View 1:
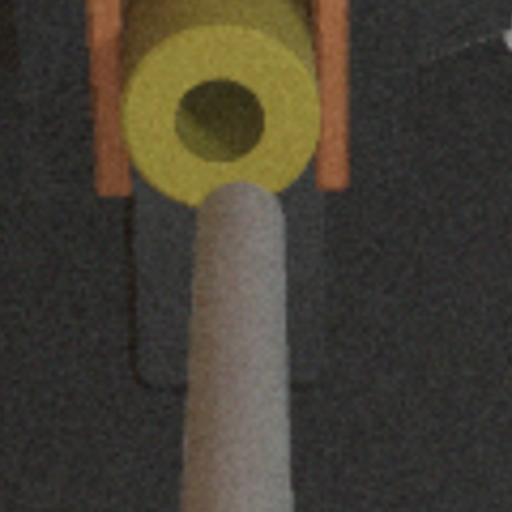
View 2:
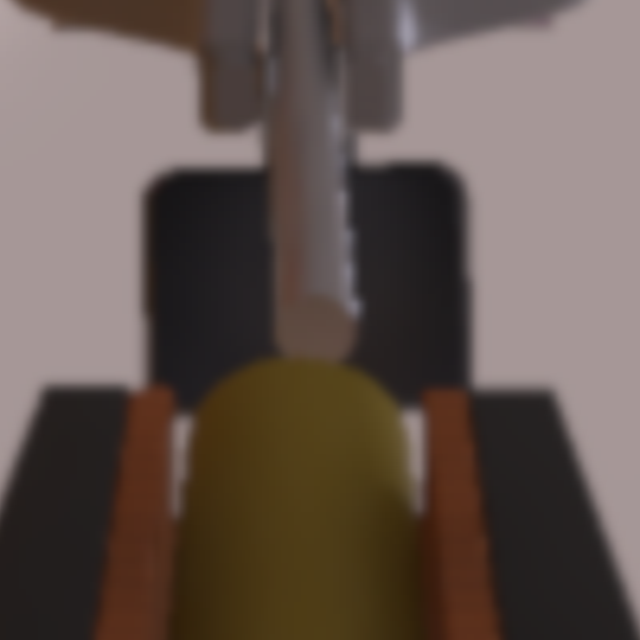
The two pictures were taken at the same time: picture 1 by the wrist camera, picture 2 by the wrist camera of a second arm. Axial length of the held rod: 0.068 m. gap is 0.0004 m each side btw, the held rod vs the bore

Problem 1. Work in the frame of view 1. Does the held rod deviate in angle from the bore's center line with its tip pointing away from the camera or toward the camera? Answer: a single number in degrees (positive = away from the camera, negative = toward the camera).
0
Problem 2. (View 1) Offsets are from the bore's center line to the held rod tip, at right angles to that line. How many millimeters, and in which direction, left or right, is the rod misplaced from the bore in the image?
1 mm, right
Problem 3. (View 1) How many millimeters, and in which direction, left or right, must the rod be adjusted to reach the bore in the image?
1 mm, left
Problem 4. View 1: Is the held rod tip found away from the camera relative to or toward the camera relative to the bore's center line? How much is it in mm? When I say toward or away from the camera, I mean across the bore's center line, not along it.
0 mm
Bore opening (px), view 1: (219, 121)
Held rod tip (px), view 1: (239, 221)
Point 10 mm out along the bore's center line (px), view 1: (220, 178)
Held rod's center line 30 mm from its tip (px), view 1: (236, 466)
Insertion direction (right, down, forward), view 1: [0.01, -0.41, 0.91]
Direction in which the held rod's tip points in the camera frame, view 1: [0.03, -0.42, 0.91]
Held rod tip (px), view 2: (315, 331)
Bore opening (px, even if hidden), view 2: (298, 456)
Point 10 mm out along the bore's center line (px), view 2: (298, 379)
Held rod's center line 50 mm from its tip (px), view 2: (302, 71)
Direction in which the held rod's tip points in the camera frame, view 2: [0.03, 0.30, -0.95]
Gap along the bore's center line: 17 mm
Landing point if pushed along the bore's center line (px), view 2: (316, 454)
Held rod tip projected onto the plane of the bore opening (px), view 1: (236, 122)
